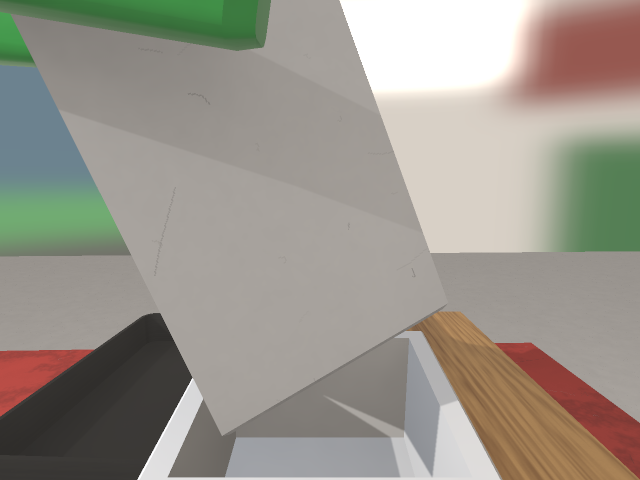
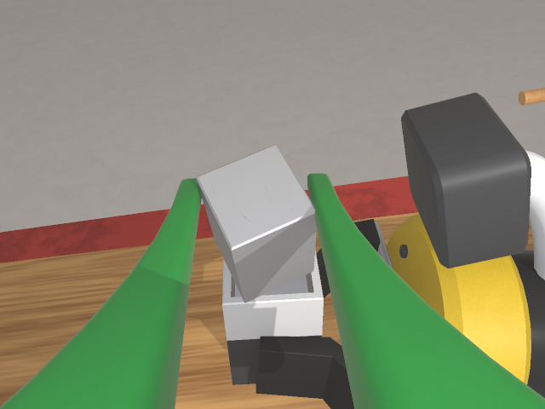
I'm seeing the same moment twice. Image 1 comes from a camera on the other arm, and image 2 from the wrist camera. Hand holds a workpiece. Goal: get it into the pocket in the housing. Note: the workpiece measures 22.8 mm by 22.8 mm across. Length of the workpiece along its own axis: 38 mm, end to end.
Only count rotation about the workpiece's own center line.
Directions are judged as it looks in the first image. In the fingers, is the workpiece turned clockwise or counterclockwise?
Counterclockwise
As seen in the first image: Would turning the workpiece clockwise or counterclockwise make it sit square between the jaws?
Clockwise
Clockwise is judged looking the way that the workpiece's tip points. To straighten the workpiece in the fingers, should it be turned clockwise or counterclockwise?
Clockwise
